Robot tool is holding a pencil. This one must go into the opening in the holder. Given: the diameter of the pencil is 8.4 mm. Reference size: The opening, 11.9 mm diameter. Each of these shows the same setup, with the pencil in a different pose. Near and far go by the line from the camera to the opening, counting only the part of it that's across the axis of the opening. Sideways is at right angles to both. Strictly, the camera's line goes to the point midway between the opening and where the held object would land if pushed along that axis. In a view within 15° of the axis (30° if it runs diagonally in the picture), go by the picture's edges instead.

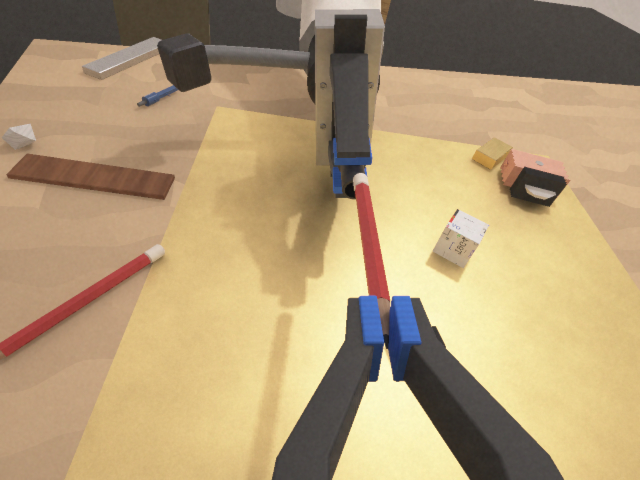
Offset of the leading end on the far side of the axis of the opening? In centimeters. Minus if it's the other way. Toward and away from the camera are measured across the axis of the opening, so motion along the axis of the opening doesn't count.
-0.96

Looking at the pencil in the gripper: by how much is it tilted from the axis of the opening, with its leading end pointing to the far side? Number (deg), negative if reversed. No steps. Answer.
8

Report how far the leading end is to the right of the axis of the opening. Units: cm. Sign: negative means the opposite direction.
0.40
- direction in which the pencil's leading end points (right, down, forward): [0.00, -0.61, 0.79]

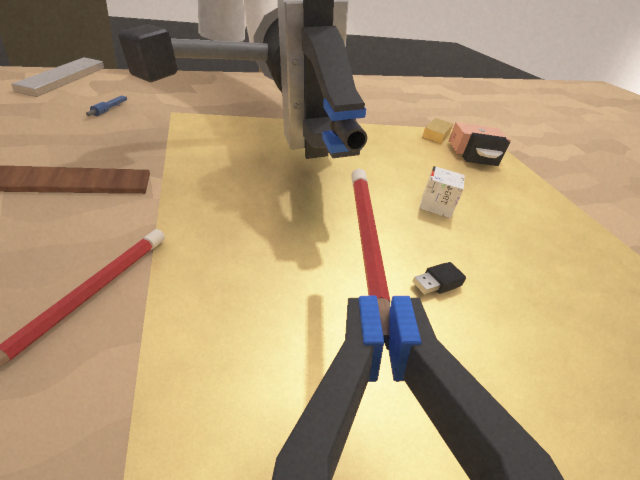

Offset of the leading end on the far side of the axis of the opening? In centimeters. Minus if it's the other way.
0.12

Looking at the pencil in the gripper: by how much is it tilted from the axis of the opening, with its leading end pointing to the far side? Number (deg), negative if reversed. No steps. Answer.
9

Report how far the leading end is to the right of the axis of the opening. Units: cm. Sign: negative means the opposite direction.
-1.04

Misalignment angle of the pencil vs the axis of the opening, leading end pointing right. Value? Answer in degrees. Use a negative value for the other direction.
12
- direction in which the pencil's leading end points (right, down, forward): [-0.01, -0.63, 0.78]

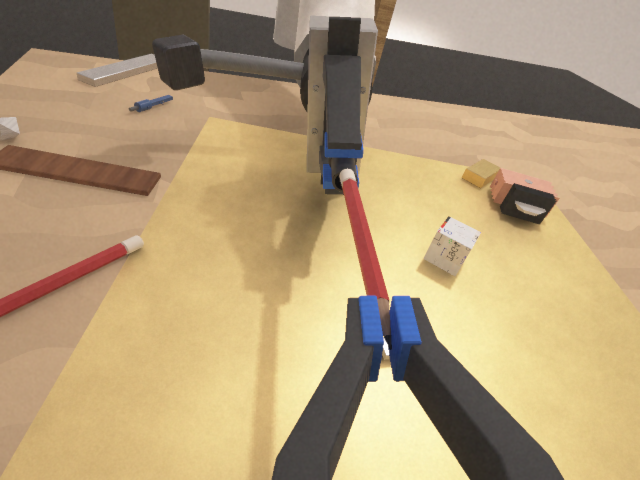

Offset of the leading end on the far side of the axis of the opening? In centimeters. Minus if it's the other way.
-0.54

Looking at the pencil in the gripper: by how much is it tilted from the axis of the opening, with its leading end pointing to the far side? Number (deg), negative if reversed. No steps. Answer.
-1

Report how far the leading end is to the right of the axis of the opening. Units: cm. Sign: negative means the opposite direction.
0.14

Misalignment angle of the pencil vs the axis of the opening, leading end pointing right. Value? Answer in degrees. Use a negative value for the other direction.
-4
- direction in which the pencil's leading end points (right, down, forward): [-0.07, -0.63, 0.77]
